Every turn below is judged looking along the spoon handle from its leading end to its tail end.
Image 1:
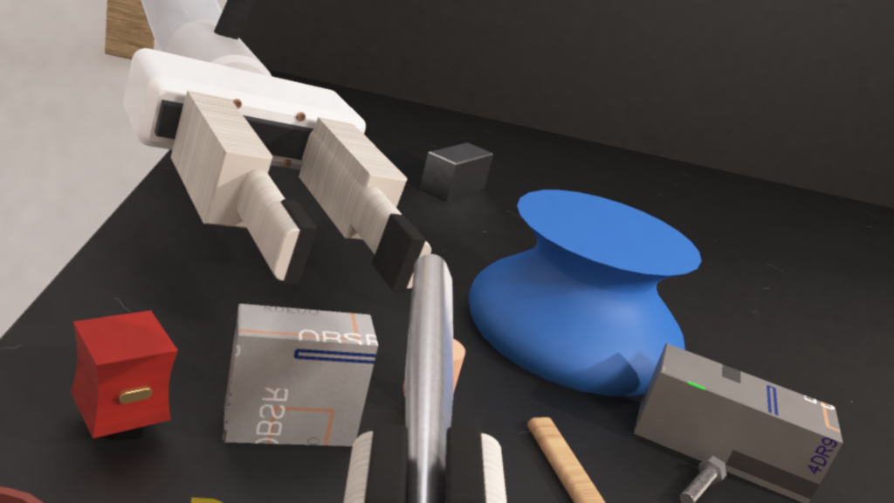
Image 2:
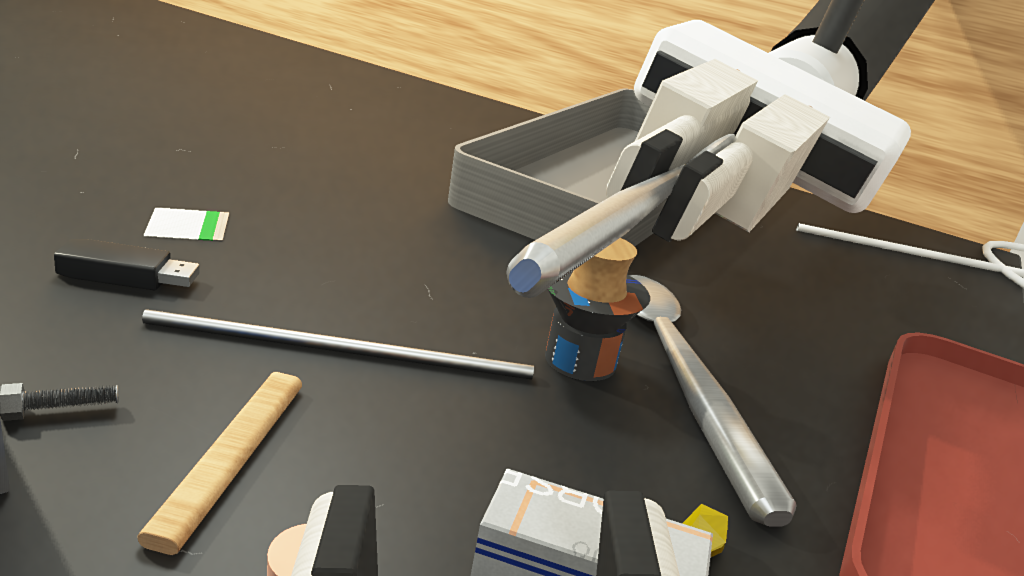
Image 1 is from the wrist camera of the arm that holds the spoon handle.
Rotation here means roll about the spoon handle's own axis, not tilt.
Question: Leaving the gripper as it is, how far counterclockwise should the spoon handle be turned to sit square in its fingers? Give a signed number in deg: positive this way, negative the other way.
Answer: 20

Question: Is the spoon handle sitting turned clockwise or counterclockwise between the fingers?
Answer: Clockwise

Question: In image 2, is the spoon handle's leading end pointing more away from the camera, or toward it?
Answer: Toward
